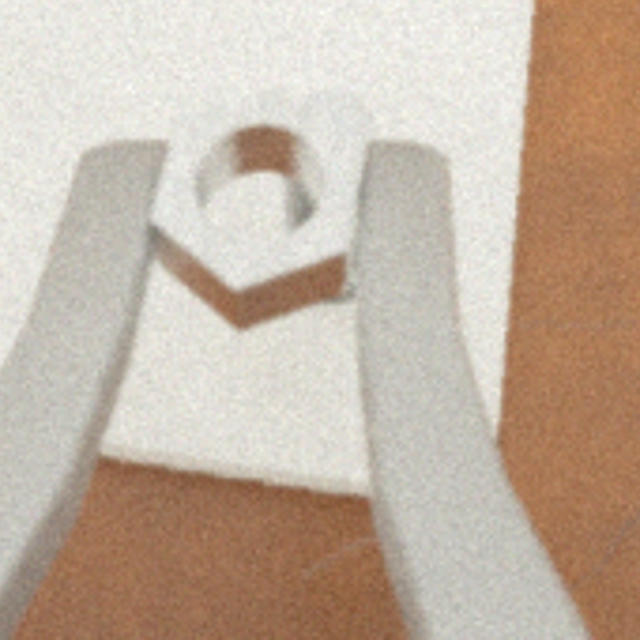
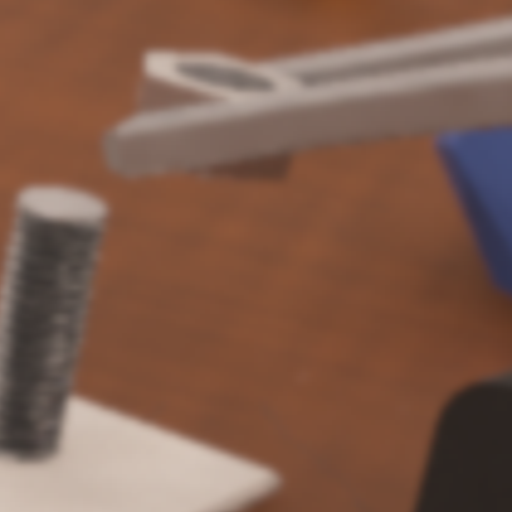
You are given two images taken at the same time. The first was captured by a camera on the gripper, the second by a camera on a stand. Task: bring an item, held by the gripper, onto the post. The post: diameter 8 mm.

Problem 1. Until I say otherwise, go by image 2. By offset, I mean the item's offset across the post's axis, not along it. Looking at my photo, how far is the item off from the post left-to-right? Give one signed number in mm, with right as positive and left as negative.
+11 mm
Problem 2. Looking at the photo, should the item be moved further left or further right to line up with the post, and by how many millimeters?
Further left, 11 mm
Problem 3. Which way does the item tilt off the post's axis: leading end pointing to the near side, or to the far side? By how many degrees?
2° to the near side
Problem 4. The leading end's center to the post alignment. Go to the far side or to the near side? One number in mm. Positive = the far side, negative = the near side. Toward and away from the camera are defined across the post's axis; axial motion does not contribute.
8
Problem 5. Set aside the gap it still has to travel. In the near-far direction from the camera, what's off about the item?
It's too near the camera.
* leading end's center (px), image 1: (261, 230)
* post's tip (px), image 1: (327, 130)
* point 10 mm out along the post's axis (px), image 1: (323, 59)
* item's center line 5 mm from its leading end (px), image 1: (260, 194)
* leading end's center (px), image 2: (206, 157)
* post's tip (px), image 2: (63, 202)
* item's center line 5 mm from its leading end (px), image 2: (219, 98)
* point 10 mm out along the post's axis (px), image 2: (85, 90)
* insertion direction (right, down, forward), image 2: [-0.13, 0.89, 0.43]
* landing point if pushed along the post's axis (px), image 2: (185, 252)
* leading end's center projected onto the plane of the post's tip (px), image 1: (268, 285)
